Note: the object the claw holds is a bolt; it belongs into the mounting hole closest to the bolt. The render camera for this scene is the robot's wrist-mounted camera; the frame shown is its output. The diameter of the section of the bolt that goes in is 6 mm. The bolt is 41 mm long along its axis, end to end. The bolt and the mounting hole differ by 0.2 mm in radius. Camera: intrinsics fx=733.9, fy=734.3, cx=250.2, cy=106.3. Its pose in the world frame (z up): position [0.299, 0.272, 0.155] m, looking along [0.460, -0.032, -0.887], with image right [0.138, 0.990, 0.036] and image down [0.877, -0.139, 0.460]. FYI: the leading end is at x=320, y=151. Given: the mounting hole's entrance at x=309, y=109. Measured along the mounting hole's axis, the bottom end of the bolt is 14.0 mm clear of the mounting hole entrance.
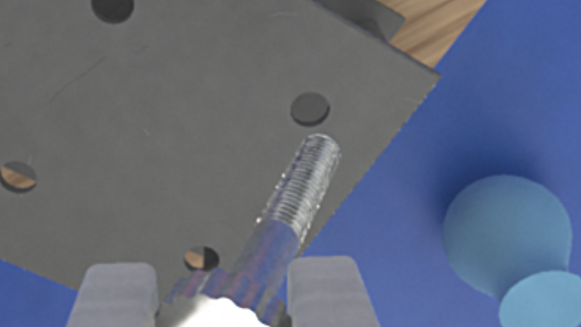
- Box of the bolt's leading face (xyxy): [301, 133, 340, 168]

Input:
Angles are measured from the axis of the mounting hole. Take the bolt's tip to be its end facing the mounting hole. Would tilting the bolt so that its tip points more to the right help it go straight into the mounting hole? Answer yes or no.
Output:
no
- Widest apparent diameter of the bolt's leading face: 41 px
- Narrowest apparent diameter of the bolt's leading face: 33 px
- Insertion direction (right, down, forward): [-0.04, -0.46, 0.89]

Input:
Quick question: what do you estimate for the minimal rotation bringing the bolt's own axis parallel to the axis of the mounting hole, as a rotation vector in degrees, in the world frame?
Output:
[-21, 3, 0]

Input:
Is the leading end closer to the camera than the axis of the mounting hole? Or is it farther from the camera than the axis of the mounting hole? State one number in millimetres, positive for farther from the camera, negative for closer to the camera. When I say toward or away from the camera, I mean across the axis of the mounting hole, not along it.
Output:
-0.6

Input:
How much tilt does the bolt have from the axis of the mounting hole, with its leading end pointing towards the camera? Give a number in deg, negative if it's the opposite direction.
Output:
-6

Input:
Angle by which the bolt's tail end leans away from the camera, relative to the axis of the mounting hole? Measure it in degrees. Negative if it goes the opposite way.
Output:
-6
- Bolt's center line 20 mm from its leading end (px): x=280, y=230

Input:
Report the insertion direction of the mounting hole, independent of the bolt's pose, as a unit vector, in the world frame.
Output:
[0.00, 0.00, -1.00]

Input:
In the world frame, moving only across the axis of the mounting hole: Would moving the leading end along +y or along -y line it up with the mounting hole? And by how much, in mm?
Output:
0.1 mm -y
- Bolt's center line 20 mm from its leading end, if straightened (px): x=340, y=237
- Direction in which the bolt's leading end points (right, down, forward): [0.33, -0.43, 0.84]

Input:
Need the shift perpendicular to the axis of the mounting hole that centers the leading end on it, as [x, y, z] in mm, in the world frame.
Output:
[0.6, -0.1, 0.0]
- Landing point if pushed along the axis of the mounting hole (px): x=310, y=106

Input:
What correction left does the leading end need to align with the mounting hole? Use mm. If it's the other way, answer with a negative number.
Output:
0.2

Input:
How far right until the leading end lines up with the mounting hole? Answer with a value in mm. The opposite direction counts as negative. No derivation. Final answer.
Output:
-0.2
